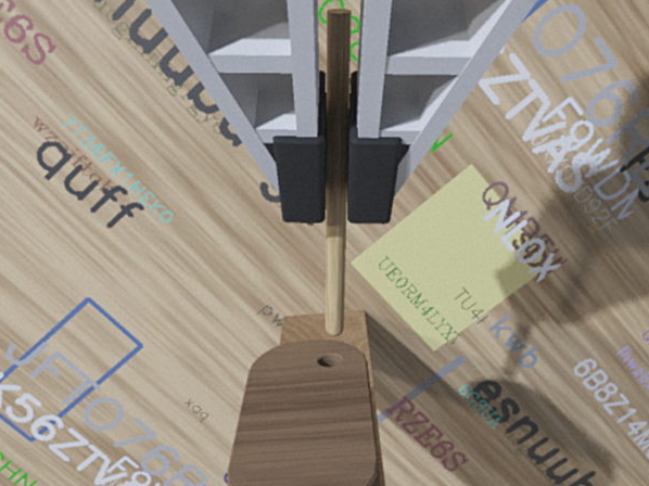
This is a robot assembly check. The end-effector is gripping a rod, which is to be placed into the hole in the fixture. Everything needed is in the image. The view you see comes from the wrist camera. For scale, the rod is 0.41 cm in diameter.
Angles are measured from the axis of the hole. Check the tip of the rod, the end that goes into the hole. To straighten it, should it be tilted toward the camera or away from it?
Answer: Toward the camera
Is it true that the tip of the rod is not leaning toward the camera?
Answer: Yes
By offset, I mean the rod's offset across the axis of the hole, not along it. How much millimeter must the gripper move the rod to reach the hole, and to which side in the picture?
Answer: 1.7 mm to the left
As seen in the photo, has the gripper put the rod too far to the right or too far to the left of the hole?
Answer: It has put it too far to the right.
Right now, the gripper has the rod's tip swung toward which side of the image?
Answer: Left
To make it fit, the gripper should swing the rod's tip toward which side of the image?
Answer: Right
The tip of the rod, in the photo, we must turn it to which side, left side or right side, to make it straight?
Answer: right
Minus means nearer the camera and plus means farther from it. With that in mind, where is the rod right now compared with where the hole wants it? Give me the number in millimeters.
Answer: +7.4 mm
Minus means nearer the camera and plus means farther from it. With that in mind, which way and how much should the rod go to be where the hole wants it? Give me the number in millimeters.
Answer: -7.4 mm
